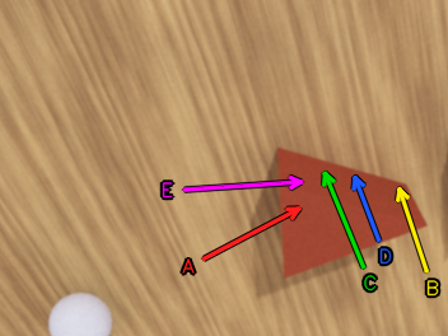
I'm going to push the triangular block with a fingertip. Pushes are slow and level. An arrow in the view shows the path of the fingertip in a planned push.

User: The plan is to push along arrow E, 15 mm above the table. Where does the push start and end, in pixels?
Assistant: From (184, 189) to (300, 181)

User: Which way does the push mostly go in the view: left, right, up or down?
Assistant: right

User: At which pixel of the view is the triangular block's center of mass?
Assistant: (325, 209)

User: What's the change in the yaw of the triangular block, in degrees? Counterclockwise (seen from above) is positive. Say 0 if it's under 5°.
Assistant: -22
